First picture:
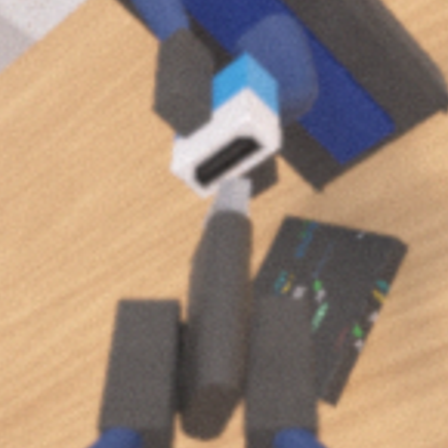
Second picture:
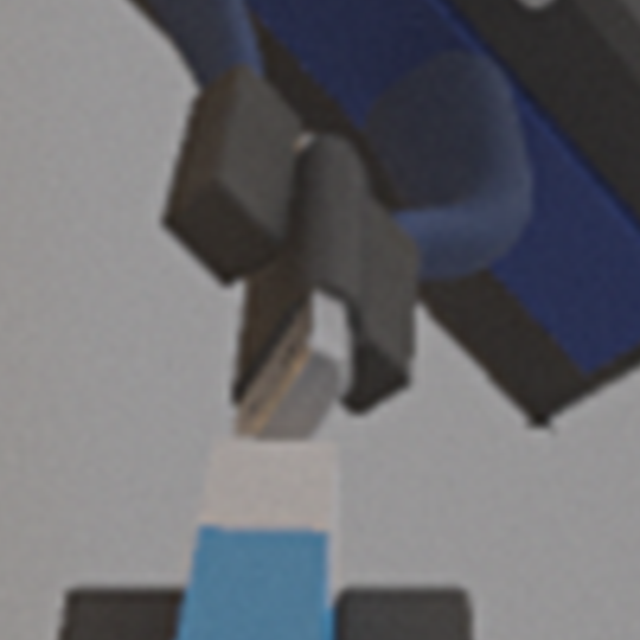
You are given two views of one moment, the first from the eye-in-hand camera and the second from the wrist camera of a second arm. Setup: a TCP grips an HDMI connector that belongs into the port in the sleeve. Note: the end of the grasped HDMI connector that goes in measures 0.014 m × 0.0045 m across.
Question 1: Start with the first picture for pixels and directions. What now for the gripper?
Tilt the HDMI connector's rear end 4° to the near side, pivoting on its tip. Turn it 31° clockwise, as seen from its rear end. Then slide it straight in.
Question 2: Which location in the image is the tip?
(223, 205)
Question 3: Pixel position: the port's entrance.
(224, 159)
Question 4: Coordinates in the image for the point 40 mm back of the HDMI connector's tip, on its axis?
(210, 401)
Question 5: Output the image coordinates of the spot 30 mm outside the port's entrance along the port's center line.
(221, 268)
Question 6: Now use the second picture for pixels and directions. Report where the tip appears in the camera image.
(293, 421)
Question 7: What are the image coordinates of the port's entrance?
(279, 533)
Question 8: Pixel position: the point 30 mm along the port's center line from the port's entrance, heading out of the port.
(307, 309)
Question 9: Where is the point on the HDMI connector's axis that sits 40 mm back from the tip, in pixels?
(308, 199)
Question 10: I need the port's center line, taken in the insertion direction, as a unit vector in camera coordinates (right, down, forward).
[-0.12, 0.57, -0.81]
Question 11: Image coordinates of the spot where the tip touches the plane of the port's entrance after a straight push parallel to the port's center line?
(279, 533)
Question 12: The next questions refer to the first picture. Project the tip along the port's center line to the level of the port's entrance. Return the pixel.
(225, 160)
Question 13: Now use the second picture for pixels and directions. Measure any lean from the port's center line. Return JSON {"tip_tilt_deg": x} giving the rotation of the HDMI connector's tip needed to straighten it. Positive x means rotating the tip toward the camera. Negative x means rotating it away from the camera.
{"tip_tilt_deg": -4}
